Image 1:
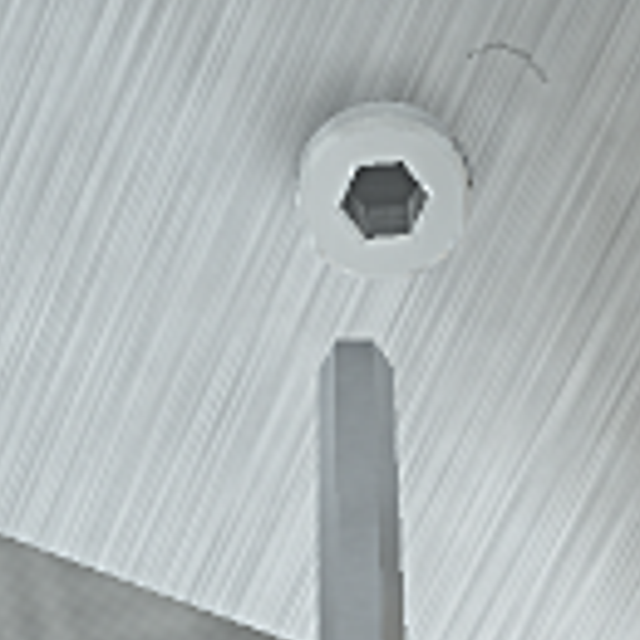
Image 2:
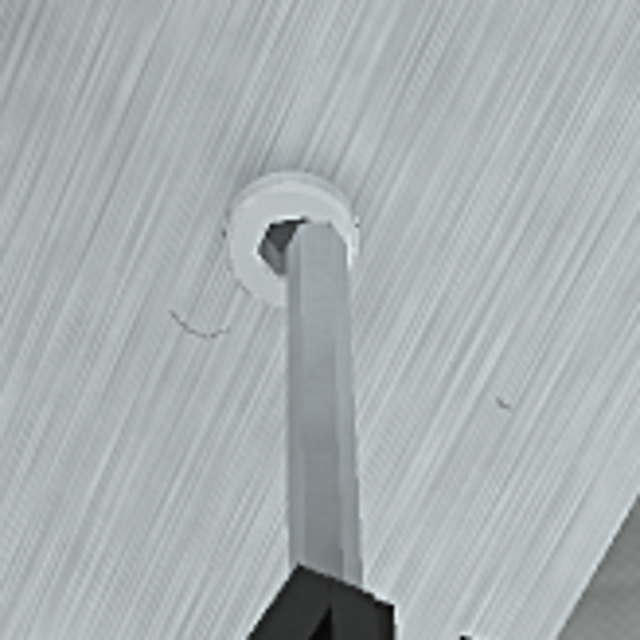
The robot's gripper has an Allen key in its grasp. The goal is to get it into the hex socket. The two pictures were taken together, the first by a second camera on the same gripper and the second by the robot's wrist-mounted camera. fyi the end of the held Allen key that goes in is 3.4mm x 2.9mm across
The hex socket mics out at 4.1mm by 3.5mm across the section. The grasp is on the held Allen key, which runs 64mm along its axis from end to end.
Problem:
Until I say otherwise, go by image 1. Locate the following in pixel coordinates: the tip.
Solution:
[355, 368]

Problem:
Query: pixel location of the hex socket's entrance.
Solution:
[384, 203]

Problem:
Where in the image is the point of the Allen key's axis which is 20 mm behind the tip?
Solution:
[360, 577]

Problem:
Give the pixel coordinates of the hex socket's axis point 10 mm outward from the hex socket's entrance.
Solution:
[388, 289]

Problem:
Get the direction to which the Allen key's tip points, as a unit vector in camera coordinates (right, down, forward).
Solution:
[0.01, -0.55, 0.83]

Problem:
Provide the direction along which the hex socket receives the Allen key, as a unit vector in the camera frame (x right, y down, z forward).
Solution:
[0.01, -0.55, 0.83]

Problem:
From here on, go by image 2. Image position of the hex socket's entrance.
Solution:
[291, 249]

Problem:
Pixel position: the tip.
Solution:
[316, 245]

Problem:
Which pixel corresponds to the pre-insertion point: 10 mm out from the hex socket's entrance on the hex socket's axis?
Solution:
[291, 324]

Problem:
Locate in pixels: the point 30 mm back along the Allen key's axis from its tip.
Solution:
[323, 512]

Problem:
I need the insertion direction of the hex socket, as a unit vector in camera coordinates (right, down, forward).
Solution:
[0.01, -0.55, 0.83]

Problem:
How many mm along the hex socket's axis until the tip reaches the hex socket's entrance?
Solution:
8.8 mm

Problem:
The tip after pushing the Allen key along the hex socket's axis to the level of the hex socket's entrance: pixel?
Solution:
[315, 182]

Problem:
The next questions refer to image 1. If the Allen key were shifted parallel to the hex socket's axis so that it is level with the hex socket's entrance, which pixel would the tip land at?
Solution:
[353, 289]

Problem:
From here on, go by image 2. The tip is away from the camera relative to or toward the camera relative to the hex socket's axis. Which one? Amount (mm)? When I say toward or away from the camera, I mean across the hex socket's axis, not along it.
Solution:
toward, 4.2 mm

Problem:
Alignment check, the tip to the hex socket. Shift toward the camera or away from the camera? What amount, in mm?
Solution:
away, 4.2 mm

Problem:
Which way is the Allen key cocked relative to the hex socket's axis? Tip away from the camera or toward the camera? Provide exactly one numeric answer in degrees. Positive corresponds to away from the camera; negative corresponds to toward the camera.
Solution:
0

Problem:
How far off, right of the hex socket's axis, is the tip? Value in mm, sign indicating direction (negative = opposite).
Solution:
1.5

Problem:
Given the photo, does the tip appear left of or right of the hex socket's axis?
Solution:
right
